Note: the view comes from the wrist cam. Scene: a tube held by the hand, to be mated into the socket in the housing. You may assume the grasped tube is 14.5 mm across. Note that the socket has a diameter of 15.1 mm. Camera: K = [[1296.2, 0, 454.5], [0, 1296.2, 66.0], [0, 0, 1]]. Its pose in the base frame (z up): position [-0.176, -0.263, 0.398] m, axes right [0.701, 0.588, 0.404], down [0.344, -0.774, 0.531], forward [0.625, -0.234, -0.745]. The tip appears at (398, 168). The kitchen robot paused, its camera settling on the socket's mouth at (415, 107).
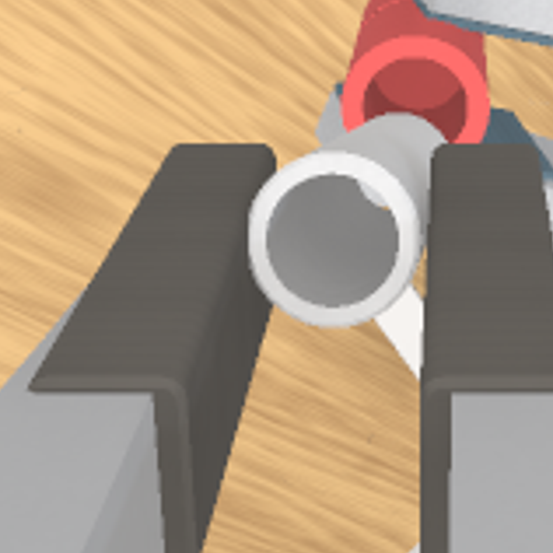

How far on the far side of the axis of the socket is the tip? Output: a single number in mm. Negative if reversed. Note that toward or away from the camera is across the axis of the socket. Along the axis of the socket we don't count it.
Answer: +2.1

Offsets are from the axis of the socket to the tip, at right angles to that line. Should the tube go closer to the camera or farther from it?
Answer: Closer
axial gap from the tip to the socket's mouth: 19.0 mm
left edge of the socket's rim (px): (362, 102)

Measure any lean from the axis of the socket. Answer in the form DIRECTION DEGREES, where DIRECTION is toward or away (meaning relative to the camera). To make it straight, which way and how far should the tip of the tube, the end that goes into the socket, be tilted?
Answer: toward 16

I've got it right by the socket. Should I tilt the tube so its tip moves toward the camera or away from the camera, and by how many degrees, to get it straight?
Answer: Tip toward the camera, 16°

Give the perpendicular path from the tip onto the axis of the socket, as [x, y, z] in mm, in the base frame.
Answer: [0.2, 2.6, 0.1]
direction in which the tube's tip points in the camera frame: [0.04, -0.02, 1.00]

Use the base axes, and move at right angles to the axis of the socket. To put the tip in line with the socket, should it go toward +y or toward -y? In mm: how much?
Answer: +y, 2.6 mm

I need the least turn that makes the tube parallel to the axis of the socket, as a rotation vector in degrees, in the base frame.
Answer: [10, 11, 6]
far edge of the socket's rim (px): (410, 156)
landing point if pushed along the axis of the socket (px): (403, 120)
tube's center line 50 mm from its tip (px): (350, 221)
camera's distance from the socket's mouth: 18.5 cm
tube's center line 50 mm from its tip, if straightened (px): (375, 366)
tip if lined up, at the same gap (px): (410, 154)

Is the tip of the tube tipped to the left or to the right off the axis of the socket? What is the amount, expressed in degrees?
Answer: right, 4°

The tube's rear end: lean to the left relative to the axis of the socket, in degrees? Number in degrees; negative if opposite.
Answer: +4
